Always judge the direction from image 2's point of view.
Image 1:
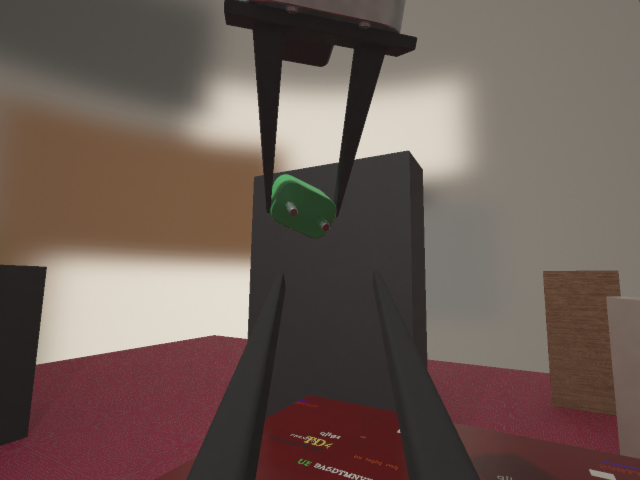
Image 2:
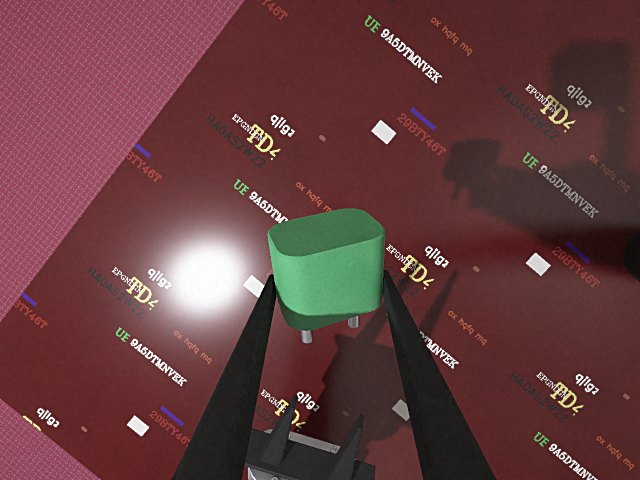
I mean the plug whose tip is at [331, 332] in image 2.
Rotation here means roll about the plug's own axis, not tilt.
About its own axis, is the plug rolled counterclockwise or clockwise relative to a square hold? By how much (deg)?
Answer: 21 degrees counterclockwise

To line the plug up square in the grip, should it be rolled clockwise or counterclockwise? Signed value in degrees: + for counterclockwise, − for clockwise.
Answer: -21
